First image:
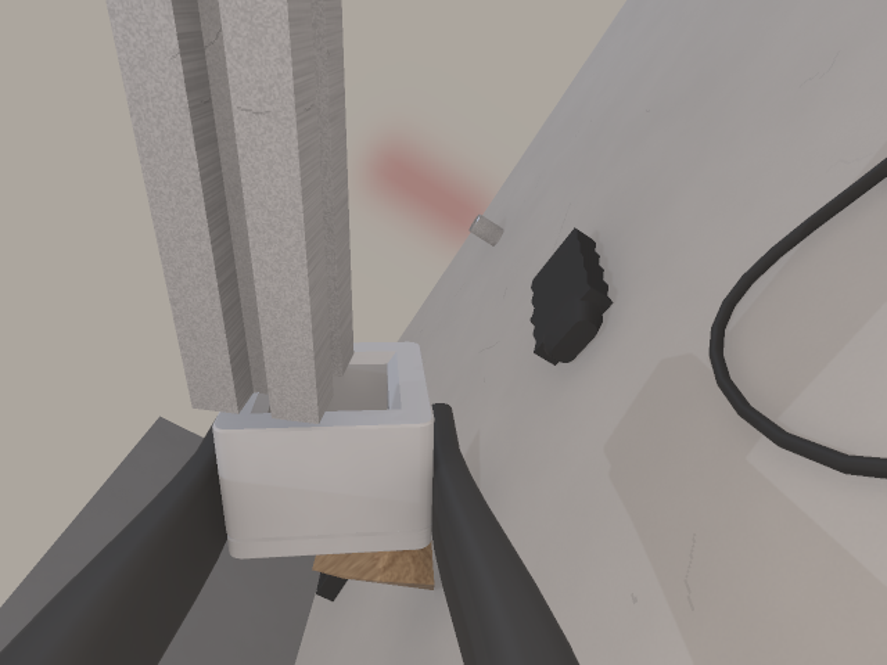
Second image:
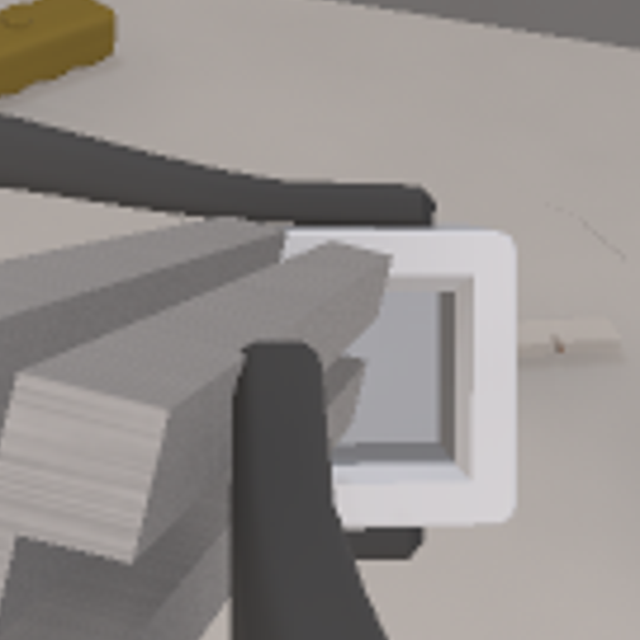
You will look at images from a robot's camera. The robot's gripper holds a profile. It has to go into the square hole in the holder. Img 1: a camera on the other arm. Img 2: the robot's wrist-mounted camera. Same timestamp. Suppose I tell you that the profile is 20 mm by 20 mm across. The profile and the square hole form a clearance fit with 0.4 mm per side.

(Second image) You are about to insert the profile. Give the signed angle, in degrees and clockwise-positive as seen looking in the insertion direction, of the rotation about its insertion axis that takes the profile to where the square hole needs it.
-13°
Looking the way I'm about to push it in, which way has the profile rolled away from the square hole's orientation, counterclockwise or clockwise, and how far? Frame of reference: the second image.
Clockwise, 13°.
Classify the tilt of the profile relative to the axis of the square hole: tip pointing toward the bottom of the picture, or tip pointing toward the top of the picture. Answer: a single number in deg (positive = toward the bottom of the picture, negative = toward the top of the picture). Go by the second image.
0
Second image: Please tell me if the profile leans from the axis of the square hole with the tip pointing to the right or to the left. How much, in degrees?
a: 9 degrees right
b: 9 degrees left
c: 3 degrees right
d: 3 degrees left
a
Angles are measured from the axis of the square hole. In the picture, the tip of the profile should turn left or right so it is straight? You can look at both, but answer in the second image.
left
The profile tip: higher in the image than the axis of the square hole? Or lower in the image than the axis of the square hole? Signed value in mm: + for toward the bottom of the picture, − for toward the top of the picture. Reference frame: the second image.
-7.8
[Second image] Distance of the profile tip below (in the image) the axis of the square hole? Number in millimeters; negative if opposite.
-7.8
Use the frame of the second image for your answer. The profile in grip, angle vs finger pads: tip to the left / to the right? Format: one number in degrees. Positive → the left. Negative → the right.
-9
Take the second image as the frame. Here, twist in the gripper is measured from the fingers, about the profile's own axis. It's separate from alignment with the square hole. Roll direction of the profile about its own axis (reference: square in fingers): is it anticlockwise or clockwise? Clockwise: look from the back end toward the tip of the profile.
clockwise
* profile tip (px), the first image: [279, 378]
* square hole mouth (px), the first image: [332, 378]
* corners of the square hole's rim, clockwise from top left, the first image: [282, 356], [387, 355], [389, 403], [264, 407]
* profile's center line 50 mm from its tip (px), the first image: [241, 46]
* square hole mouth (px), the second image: [369, 379]
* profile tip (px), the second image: [289, 318]
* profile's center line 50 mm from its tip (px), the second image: [220, 363]
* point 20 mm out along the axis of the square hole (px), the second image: [382, 399]
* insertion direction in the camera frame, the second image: [-0.11, 0.05, 0.99]
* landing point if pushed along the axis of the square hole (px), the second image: [288, 315]
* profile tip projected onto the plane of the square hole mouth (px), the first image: [281, 404]
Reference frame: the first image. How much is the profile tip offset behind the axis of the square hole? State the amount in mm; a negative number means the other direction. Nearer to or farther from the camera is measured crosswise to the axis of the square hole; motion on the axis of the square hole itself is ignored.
-8.6
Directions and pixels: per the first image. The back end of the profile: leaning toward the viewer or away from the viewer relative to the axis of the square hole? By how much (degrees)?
toward, 9 degrees
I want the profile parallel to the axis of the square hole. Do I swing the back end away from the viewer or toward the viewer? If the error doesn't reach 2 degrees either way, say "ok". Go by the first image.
away
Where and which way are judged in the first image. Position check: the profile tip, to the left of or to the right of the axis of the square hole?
left
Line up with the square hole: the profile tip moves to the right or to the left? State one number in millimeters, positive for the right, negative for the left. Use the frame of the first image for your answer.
9.0
